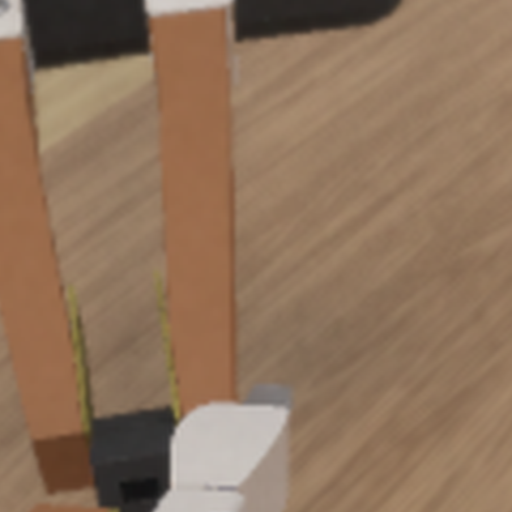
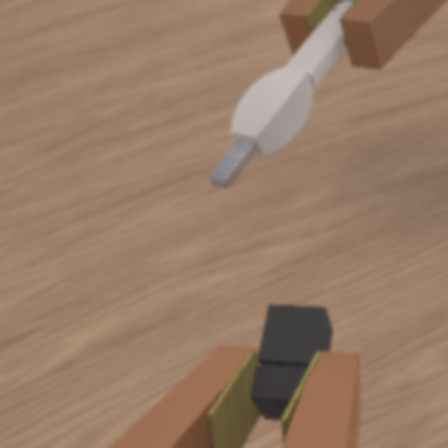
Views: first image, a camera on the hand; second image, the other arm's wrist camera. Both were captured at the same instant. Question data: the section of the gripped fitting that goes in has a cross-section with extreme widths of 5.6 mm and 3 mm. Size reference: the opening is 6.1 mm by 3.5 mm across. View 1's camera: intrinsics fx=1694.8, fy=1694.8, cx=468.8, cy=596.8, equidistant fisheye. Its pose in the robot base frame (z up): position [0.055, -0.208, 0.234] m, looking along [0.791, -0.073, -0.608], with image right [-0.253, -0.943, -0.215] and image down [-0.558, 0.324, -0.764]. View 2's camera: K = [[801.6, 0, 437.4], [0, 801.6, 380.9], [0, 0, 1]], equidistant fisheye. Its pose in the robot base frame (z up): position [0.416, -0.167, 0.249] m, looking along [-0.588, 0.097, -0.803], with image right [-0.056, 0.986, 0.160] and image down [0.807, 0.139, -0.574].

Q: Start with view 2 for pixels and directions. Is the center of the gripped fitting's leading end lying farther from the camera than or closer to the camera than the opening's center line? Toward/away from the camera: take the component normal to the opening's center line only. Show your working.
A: View 2: tip at (218, 184), opening at (301, 316)
View 1: tip at (275, 392), opening at (140, 490)
Let g be the gap along the axis, d the offset away from view 2's camera, and s the offset to the right in view 2
s ≈ -27.9 mm
In view 2 it looks 28.5 mm out along the axis: 0.89 g - 0.46 d - 0.04 s = 28.5
In view 1 it looks -12.7 mm out along the axis: 0.33 g + 0.85 d + 0.41 s = -12.7
Solving: g = 25.0 mm, d = -11.2 mm
So: closer
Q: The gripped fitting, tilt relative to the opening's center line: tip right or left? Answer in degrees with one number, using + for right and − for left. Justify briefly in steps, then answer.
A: Tip at (218, 184)
50 mm back along its center line: (313, 59)
If it were straight, that would be at (261, 48)
The difference has a component of 53.9 px right
At about 3.51 px/mm, that's 53.9 / 3.51 = 15.4 mm
Its tail end leans asin(15.4 / 50) = 18° that way, so its tip points left
So: -18
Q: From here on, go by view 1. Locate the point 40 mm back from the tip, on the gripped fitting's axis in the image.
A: (208, 508)
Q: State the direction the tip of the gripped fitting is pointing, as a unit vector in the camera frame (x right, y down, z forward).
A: [0.11, -0.46, 0.88]
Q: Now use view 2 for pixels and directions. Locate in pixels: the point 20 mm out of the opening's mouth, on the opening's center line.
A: (314, 249)
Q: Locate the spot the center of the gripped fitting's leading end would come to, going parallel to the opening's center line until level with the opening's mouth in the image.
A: (194, 269)
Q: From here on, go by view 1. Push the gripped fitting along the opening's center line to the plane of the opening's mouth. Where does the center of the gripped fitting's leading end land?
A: (260, 348)
